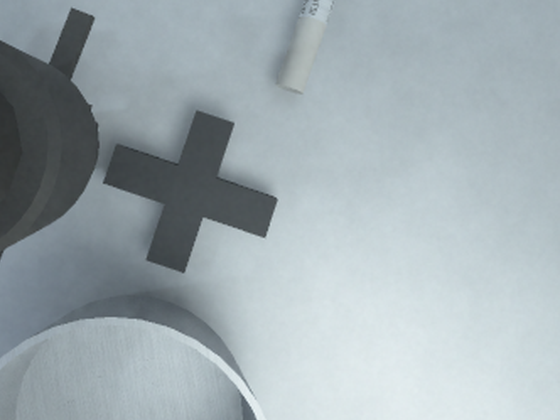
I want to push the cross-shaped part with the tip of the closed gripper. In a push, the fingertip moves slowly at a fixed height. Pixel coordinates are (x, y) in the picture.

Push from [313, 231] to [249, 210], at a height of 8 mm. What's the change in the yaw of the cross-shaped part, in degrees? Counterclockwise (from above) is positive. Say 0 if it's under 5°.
0
